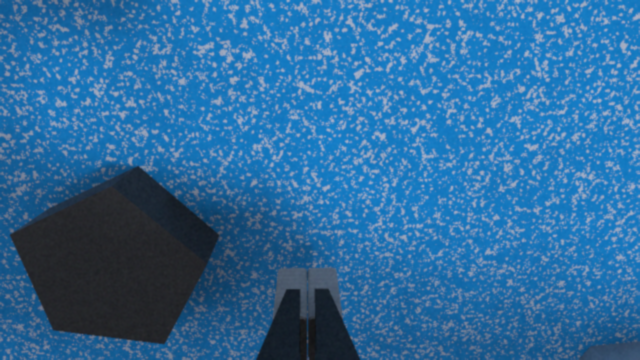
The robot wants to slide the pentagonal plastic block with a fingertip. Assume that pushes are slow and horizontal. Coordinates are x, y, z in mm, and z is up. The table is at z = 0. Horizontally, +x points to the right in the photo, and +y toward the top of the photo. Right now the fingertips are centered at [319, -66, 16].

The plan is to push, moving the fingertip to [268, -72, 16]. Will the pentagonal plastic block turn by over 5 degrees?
Yes

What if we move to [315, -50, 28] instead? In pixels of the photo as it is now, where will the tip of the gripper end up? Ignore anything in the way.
[294, 270]

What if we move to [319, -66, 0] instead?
[307, 264]

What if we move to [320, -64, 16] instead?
[309, 283]
